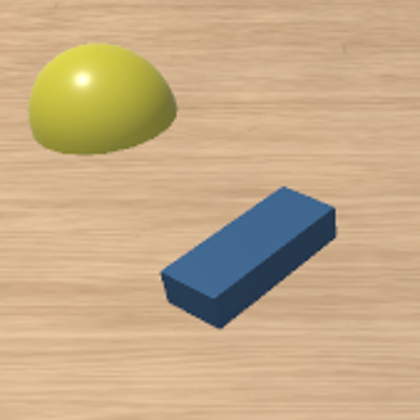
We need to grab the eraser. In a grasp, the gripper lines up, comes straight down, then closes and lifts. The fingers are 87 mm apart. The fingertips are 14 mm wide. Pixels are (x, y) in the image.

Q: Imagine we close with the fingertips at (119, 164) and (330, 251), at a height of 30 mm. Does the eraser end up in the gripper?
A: No
